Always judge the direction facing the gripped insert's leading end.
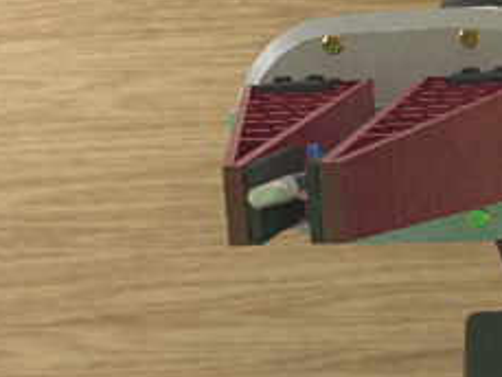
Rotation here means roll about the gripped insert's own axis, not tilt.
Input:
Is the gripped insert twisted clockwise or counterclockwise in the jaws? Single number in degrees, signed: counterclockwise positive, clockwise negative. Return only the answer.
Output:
+19.0
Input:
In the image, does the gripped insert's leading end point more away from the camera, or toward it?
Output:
Toward
